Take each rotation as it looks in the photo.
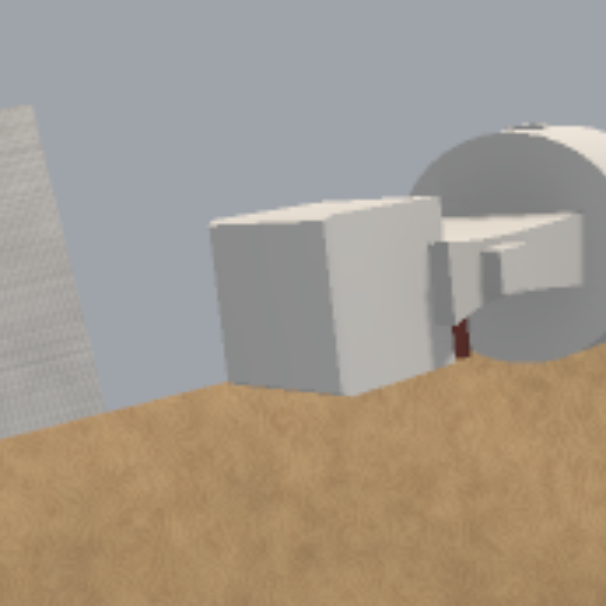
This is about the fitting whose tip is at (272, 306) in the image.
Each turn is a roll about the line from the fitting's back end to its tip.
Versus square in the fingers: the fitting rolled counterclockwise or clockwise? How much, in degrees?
7° clockwise
